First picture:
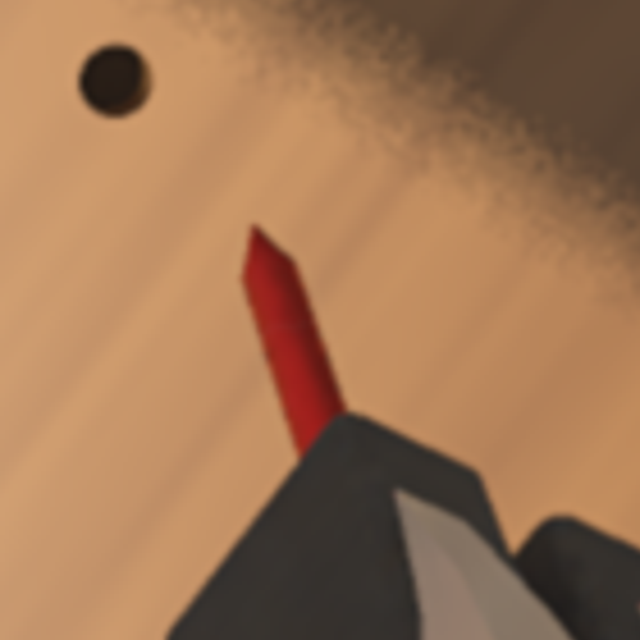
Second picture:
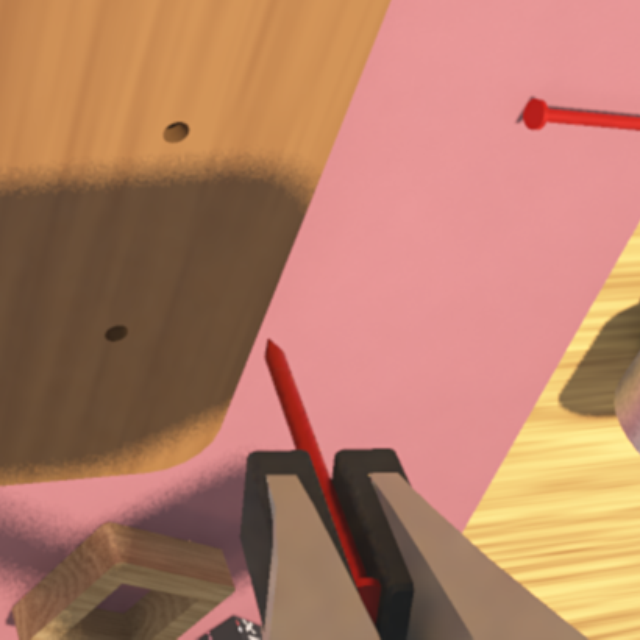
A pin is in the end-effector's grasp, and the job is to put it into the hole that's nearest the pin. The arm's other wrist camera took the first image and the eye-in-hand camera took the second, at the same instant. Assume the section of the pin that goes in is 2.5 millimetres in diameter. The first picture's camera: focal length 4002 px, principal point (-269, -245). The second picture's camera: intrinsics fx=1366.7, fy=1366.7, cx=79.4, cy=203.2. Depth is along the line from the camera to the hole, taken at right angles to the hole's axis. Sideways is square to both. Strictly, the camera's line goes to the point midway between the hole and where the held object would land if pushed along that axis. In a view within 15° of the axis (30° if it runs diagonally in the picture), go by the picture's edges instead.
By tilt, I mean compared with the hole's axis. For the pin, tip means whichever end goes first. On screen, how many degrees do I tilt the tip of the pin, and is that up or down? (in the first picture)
21.0°, down
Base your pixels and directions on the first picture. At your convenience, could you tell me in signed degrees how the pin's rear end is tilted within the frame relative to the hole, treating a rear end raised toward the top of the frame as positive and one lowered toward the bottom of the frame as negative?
-21.0°
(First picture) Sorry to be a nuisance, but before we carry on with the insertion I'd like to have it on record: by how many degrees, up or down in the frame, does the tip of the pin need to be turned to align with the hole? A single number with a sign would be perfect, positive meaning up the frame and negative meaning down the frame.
-21.0°
